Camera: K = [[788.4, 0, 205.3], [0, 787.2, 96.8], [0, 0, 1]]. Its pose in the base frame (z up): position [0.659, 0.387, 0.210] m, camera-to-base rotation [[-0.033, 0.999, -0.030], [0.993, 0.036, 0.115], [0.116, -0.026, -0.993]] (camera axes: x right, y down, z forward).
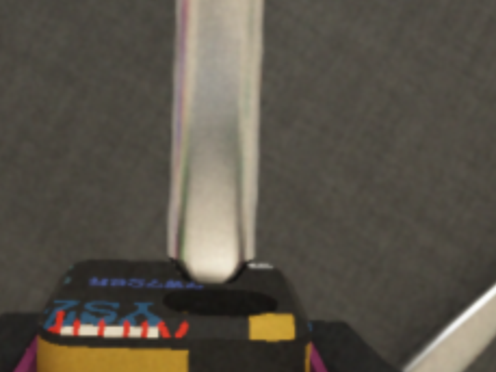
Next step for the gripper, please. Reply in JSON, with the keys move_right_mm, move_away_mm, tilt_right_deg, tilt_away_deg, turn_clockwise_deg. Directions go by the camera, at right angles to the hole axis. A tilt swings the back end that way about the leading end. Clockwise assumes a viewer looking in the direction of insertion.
{"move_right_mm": 1.9, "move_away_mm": 1.1, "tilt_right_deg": 0, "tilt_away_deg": 0, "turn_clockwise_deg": 0}
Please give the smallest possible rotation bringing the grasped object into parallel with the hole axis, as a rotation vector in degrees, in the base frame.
[0, 0, 0]
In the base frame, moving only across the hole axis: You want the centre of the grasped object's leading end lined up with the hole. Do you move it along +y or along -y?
+y
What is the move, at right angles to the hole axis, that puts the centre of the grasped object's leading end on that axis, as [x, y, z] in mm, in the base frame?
[-0.1, 2.0, -0.8]
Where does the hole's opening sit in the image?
(220, 301)
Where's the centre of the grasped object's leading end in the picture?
(209, 278)
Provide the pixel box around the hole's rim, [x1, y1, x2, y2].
[162, 288, 278, 316]
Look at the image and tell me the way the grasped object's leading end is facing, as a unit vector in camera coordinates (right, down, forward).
[-0.04, 1.00, 0.07]
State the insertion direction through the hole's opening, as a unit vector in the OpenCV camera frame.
[-0.04, 1.00, 0.07]
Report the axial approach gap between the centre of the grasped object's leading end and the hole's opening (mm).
4.0 mm
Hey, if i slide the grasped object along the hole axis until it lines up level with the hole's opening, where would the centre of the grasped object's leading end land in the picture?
(208, 303)
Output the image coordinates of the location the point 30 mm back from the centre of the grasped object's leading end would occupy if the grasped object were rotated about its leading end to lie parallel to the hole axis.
(216, 89)
